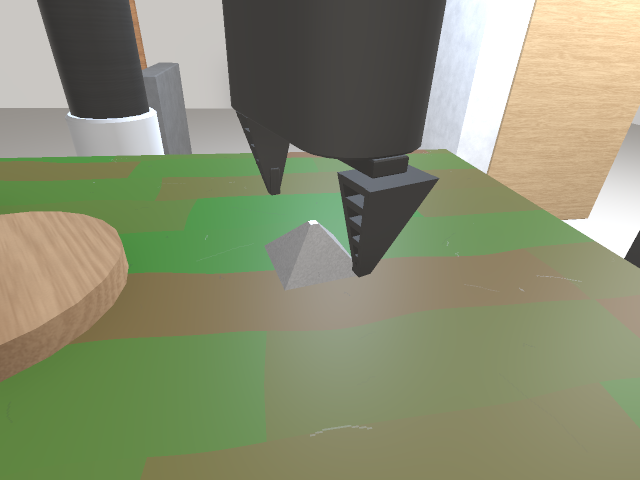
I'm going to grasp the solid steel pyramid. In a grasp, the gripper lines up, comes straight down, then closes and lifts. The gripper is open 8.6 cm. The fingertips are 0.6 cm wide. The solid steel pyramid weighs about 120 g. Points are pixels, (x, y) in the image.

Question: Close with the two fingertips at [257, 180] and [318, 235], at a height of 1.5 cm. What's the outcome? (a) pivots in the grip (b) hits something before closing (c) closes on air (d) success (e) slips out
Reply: b
